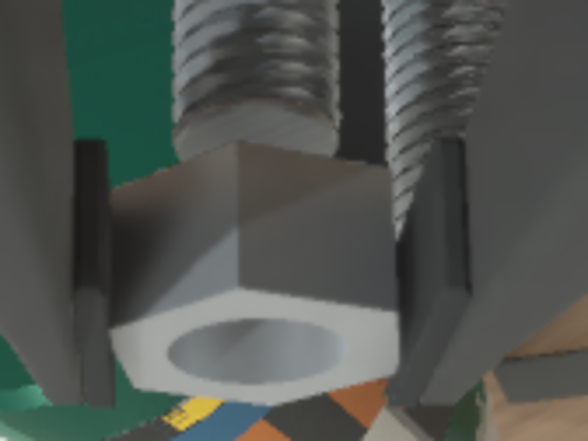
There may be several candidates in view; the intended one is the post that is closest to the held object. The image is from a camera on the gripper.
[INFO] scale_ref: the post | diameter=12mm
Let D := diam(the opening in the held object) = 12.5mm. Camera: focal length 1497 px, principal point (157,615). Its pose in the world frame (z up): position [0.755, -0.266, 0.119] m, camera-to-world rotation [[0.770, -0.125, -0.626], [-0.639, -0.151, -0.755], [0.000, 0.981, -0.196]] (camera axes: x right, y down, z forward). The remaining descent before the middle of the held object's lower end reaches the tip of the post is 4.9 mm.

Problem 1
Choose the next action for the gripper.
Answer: It's lined up and straight, so push it straight on.
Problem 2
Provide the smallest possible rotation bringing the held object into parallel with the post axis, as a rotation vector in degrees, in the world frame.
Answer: [0, 0, 0]
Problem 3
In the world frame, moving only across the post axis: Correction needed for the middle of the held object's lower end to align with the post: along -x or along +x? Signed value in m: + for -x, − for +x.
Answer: 0.000
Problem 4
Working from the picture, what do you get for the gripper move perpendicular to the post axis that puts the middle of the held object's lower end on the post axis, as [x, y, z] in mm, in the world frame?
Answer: [0.2, 0.0, 0.0]
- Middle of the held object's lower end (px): (255,215)
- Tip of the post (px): (256,150)
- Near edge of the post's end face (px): (256,107)
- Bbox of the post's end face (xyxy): [175, 107, 338, 188]
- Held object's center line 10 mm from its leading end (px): (257,350)
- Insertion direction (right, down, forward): [0.00, -0.98, 0.20]
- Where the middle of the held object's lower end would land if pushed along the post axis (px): (254,151)
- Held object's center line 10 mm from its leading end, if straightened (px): (257,350)
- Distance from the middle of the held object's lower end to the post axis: 0.000 m
